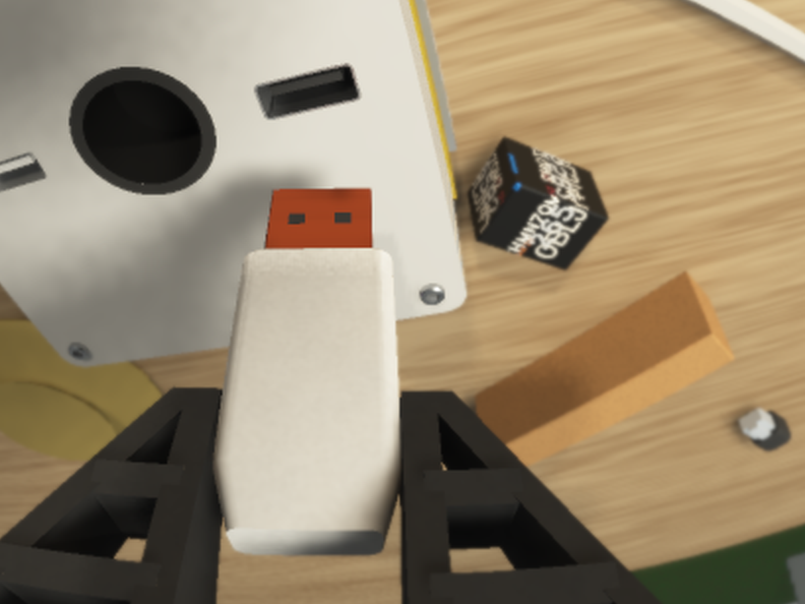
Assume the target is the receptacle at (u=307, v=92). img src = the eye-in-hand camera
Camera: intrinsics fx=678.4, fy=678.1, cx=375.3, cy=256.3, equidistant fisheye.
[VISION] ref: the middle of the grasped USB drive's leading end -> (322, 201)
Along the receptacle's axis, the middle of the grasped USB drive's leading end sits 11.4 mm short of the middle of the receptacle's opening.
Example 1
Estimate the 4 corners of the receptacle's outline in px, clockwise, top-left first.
(255, 87), (349, 64), (359, 97), (267, 118)

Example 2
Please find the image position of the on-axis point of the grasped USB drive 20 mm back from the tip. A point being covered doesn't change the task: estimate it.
(315, 327)

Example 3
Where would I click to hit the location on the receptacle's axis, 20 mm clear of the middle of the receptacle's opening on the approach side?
(293, 188)

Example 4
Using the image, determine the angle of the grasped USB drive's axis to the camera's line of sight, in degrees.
39.8

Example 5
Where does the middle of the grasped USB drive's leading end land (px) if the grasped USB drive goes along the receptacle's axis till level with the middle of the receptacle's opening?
(327, 148)

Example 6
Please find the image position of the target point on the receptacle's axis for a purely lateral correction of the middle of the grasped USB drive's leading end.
(300, 142)

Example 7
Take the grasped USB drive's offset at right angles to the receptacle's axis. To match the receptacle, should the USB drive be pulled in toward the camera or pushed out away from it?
Pulled in

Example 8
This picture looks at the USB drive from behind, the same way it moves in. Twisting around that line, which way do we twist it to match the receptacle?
Counterclockwise.

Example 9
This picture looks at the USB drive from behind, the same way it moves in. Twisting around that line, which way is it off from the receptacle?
Clockwise.

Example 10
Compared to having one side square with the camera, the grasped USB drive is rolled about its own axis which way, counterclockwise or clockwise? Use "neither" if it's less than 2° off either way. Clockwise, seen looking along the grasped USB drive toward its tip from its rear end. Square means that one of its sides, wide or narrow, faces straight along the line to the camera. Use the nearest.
counterclockwise

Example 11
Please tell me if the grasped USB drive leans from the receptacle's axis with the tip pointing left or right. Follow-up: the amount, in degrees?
0.6° left
